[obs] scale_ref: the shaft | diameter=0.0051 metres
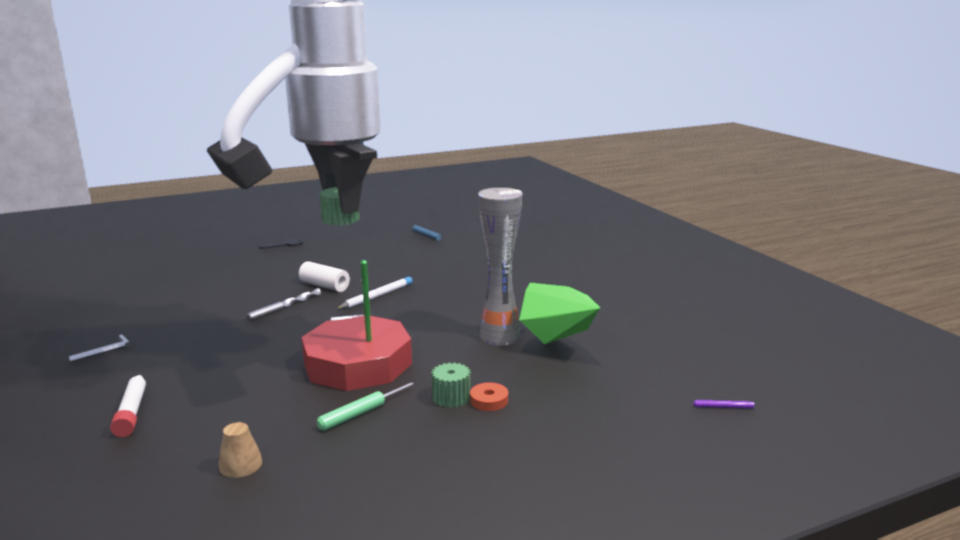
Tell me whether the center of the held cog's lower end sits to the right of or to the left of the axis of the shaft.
left
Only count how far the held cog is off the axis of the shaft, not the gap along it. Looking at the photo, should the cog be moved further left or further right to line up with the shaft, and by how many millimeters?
Further right, 16 mm
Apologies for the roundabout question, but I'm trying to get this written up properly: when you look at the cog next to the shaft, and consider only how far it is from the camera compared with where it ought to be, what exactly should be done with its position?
Move it closer to the camera
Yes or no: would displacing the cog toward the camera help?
Yes
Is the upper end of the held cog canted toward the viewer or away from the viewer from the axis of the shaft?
toward
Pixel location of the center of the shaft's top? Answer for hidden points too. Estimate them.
[363, 260]
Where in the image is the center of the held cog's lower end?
[340, 219]
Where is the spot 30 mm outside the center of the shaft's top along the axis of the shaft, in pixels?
[361, 224]
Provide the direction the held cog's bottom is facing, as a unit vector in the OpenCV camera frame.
[0.01, 0.92, 0.40]
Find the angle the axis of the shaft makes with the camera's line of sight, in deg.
70
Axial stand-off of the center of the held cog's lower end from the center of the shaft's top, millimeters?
28 mm
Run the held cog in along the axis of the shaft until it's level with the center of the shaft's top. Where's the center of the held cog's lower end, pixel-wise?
[343, 251]
